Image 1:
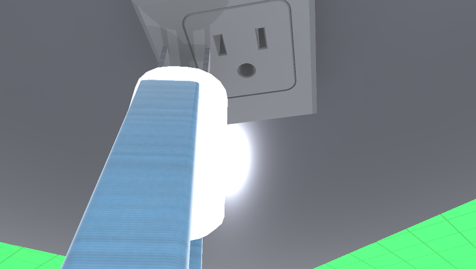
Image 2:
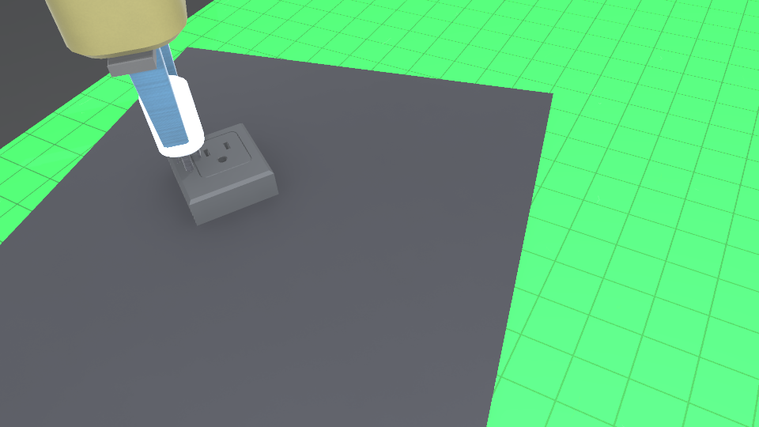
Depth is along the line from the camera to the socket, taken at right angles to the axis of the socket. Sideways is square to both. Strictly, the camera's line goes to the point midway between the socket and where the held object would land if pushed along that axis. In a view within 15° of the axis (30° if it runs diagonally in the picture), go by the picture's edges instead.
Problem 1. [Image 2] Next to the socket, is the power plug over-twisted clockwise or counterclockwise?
clockwise

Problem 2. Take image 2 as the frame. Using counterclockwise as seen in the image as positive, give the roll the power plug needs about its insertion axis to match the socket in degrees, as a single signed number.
13

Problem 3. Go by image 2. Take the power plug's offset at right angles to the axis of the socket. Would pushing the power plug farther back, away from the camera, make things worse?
No

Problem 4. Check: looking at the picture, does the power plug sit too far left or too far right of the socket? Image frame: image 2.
Too far left

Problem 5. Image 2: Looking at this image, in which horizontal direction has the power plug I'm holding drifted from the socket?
To the left.

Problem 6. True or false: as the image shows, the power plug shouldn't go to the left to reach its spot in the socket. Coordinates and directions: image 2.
True
